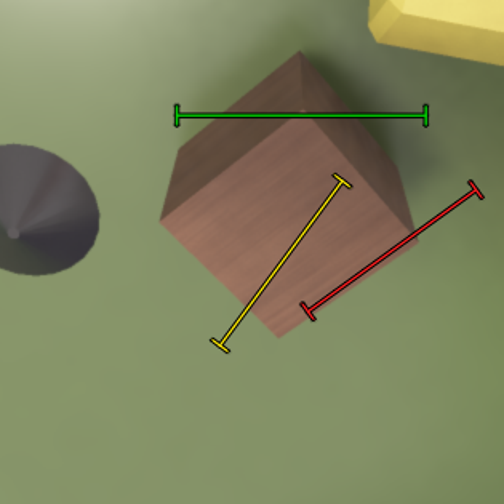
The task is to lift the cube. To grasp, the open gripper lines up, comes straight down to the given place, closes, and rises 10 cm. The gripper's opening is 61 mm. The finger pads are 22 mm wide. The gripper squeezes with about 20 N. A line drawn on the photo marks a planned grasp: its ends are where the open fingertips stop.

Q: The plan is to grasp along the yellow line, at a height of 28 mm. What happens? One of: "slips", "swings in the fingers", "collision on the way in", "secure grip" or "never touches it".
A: collision on the way in
